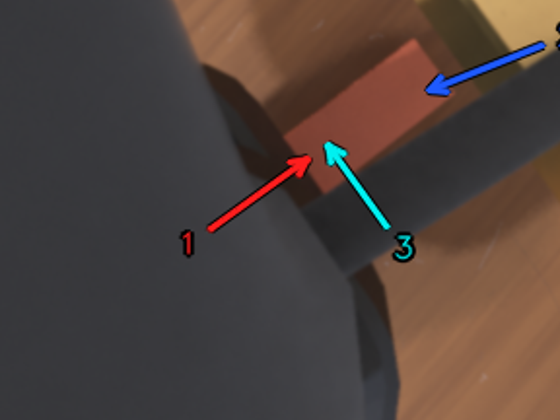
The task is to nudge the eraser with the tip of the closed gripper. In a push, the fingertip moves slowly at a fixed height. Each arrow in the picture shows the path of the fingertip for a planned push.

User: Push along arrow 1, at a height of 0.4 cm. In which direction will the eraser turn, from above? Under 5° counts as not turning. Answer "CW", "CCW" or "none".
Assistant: none

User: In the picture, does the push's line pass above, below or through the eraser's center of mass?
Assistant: Through it

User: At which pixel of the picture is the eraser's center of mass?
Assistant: [366, 116]

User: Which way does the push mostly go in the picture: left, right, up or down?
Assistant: right

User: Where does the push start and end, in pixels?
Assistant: From [210, 229] to [307, 159]
